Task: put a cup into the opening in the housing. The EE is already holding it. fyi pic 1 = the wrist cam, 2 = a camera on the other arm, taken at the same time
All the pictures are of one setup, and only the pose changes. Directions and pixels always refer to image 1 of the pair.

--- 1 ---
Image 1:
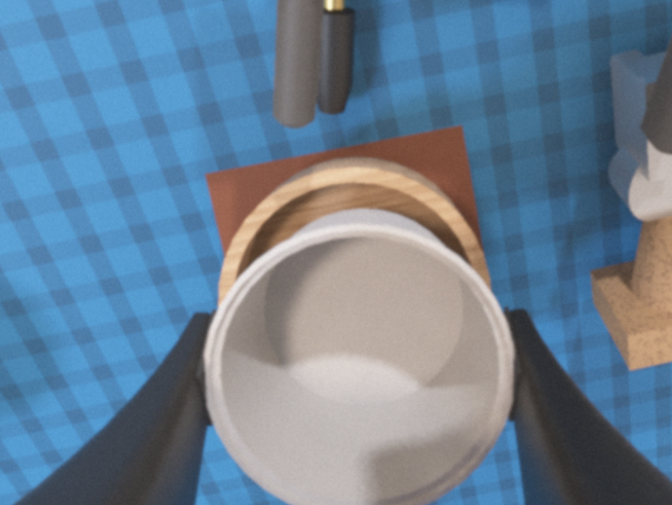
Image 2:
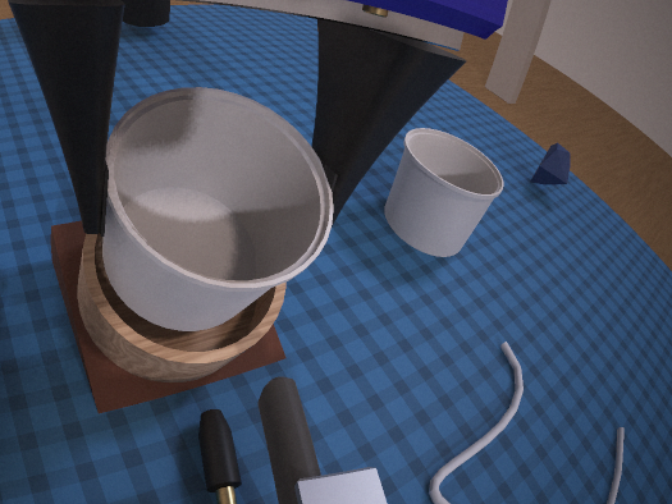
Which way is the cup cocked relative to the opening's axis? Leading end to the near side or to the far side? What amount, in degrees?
0°

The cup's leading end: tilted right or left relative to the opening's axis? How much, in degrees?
0°

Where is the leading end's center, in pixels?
(364, 310)

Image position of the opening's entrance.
(355, 303)

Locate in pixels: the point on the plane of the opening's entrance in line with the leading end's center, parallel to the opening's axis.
(364, 310)

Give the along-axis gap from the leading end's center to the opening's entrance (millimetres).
0.2 mm

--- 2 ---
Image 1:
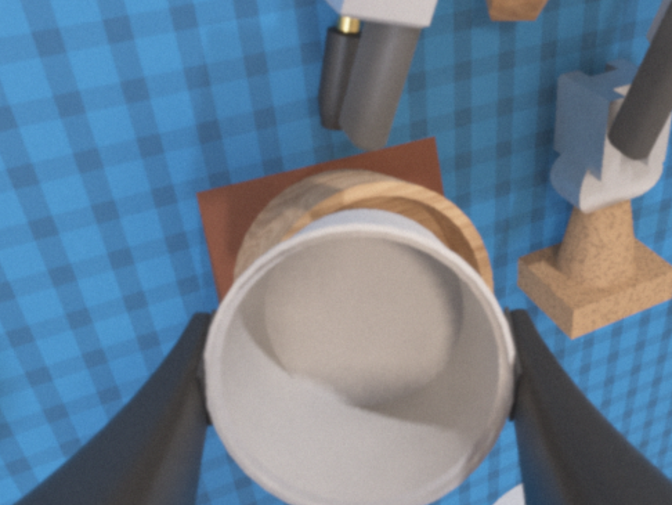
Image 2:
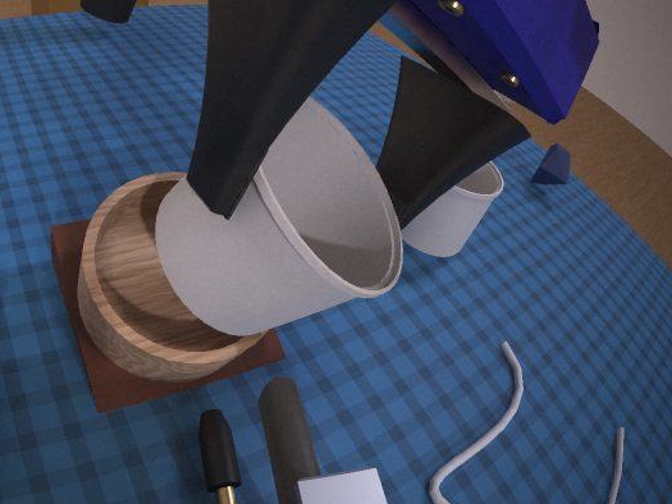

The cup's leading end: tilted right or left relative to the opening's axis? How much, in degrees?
right, 21°

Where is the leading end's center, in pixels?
(364, 310)

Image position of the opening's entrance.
(382, 308)

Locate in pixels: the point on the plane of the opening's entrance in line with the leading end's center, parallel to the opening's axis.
(351, 300)

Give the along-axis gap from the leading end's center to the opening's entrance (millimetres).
9.0 mm

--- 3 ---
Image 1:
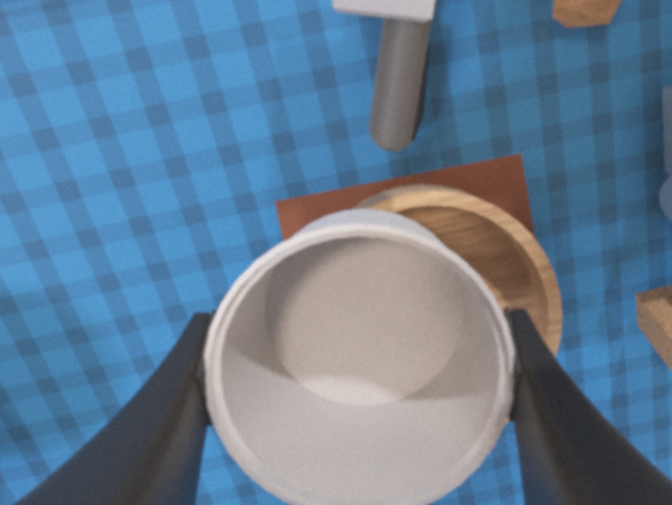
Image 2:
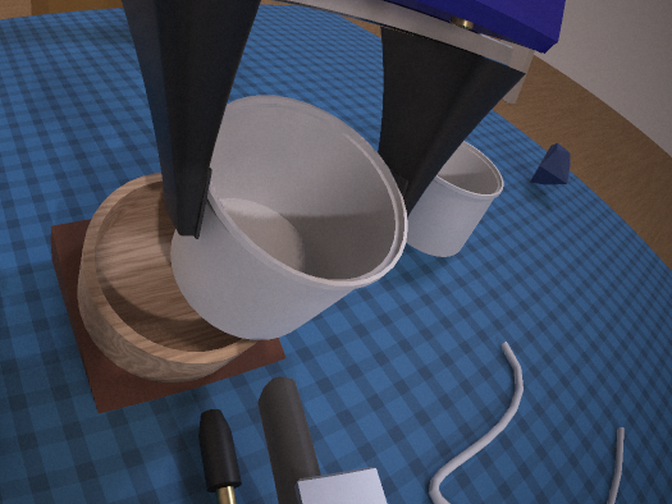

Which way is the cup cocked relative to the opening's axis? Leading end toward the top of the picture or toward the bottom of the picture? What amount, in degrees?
up, 4°

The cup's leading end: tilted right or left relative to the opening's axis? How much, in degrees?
right, 2°

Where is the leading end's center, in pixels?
(364, 310)

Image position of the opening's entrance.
(433, 322)

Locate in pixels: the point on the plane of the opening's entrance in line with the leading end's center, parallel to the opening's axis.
(364, 306)

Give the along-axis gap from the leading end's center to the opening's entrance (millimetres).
4.4 mm
